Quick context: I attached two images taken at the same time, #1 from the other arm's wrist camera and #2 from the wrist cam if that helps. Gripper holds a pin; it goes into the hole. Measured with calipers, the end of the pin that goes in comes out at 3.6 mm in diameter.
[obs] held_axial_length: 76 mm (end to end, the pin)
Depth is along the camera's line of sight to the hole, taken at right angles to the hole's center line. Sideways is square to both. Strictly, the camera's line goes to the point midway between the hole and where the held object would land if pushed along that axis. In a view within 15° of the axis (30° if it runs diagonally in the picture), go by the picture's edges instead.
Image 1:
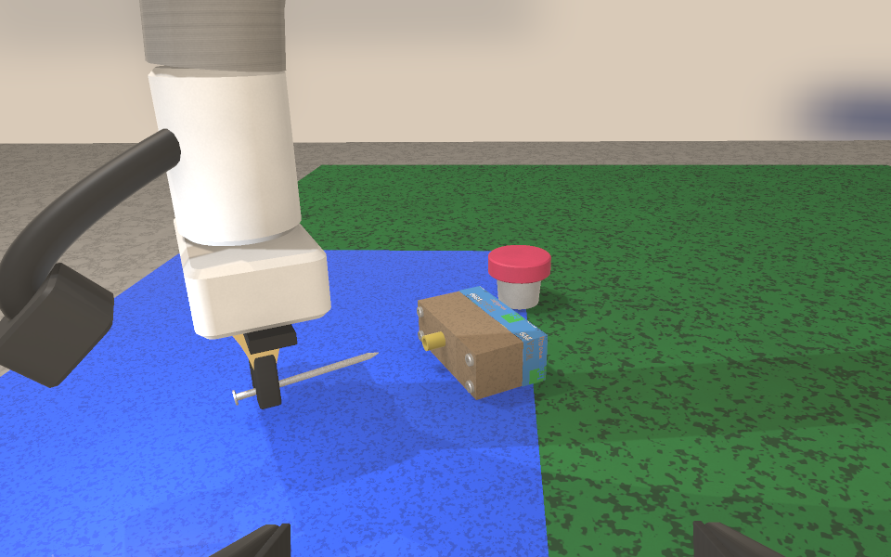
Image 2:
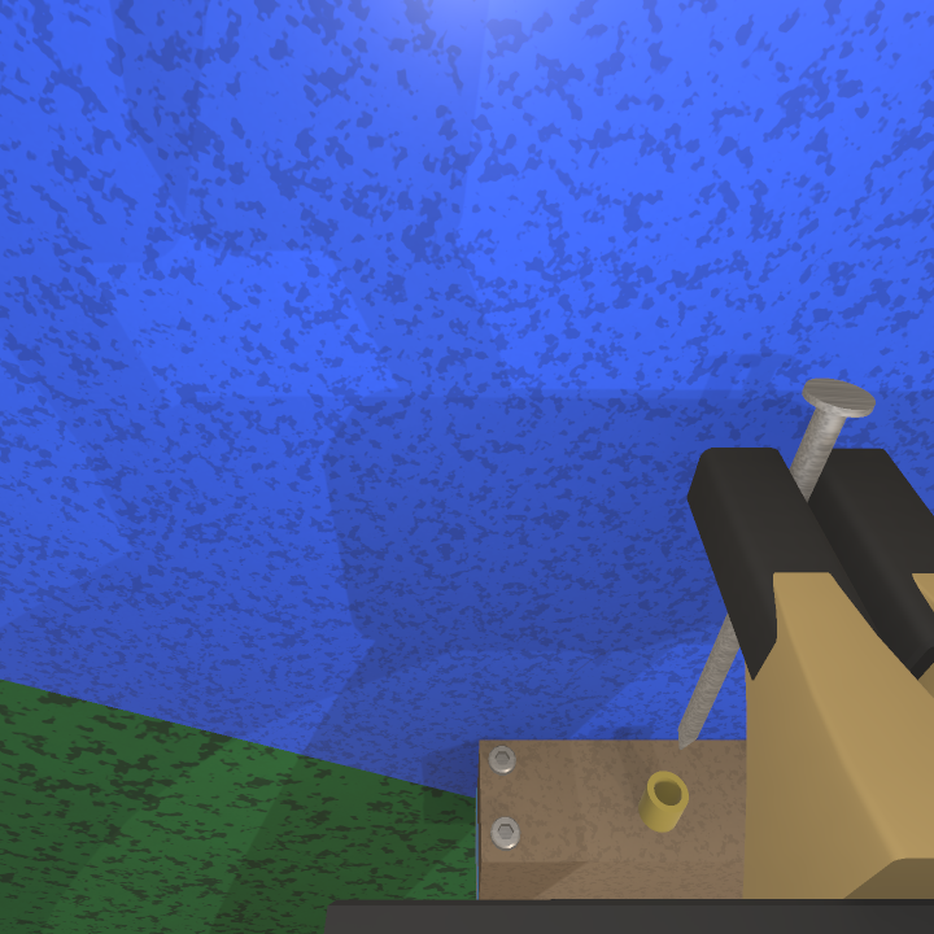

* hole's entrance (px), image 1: (425,343)
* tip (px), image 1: (378,352)
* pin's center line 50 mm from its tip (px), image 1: (286,381)
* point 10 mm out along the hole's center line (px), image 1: (408,347)
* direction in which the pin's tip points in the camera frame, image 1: [0.91, -0.26, 0.32]
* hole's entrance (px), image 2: (667,791)
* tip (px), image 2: (680,748)
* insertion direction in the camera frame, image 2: [-0.01, 0.75, 0.66]
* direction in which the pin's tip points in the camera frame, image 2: [-0.06, 0.81, 0.58]
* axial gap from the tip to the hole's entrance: 29.5 mm
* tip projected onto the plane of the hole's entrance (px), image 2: (650,812)
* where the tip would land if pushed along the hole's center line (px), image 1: (428,340)
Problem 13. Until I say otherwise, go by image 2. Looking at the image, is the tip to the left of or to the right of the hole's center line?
left
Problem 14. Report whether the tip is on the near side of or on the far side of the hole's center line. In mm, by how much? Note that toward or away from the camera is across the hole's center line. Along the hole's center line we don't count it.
near side, 6.5 mm
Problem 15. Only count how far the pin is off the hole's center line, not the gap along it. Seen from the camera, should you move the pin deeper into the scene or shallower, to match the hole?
Deeper
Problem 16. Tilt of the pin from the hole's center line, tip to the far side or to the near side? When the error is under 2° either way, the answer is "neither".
near side
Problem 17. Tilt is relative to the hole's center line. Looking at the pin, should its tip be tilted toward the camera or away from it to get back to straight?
away
